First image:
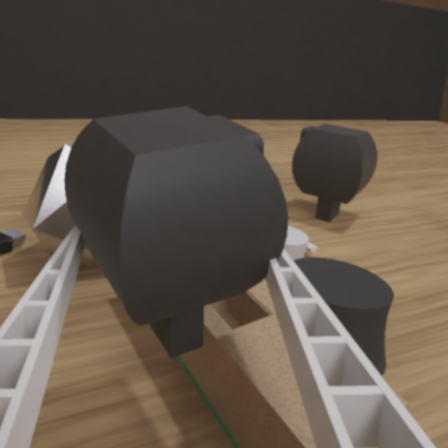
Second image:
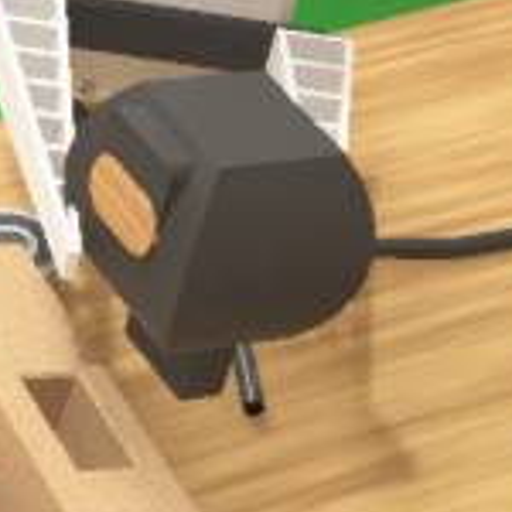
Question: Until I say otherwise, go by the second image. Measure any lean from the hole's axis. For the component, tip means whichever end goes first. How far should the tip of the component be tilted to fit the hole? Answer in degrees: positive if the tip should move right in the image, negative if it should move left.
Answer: -4.7°
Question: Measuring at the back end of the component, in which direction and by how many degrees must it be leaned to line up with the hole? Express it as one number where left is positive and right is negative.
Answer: -4.7°
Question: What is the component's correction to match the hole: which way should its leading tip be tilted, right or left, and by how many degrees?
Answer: Left, 4.7 degrees
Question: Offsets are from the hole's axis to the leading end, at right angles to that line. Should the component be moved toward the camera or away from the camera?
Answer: toward the camera
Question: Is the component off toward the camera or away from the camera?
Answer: away from the camera
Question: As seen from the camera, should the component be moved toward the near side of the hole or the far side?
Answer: near
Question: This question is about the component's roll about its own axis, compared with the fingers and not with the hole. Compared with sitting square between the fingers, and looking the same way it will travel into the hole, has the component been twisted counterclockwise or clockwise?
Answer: counterclockwise
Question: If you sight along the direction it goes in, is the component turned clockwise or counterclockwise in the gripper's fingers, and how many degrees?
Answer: Counterclockwise, 25.0 degrees
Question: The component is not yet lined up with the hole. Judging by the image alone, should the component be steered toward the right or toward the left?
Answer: Toward the left
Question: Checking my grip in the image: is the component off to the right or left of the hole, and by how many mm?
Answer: Right, 16.4 mm
